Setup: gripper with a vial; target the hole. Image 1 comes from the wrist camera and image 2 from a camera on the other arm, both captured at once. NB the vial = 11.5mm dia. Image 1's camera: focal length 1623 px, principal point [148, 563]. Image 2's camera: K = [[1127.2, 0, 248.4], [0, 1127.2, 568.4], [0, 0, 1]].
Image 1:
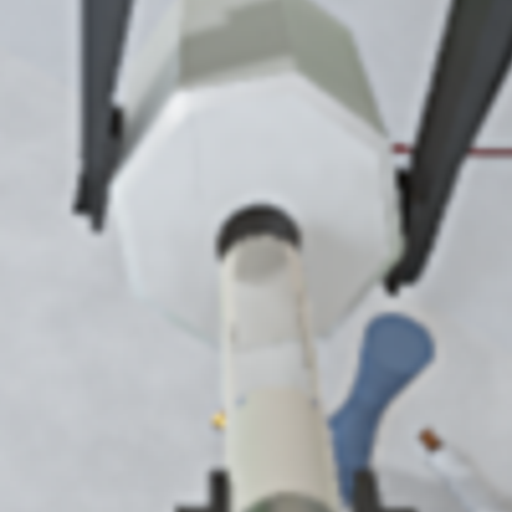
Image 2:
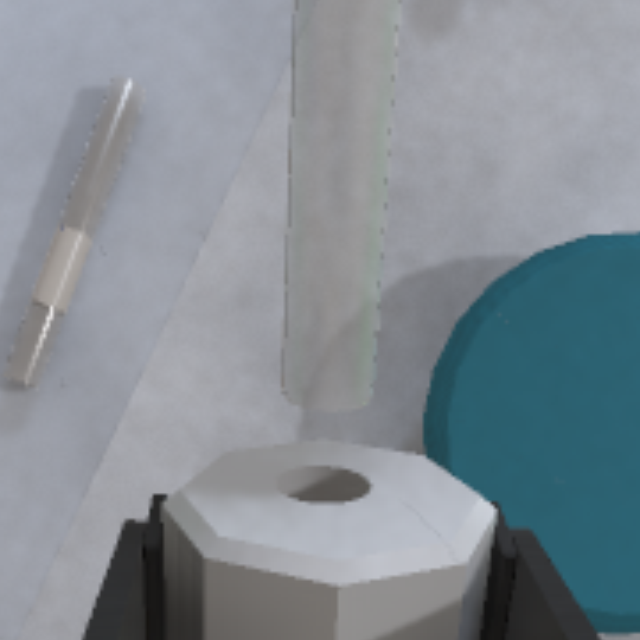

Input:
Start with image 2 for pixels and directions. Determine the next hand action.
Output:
It's lined up and straight, so guide it straight in.
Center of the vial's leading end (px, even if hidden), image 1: [261, 274]
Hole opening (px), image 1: [259, 244]
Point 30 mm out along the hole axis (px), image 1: [266, 325]
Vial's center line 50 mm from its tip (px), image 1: [276, 435]
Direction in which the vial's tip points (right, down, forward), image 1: [0.03, -0.51, 0.86]
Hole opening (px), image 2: [322, 484]
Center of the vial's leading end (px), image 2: [326, 398]
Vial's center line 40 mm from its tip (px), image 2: [344, 48]
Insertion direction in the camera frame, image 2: [-0.02, 0.89, 0.46]
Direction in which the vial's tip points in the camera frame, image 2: [-0.02, 0.89, 0.46]
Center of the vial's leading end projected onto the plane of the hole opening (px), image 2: [322, 484]
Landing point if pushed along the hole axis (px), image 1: [259, 244]
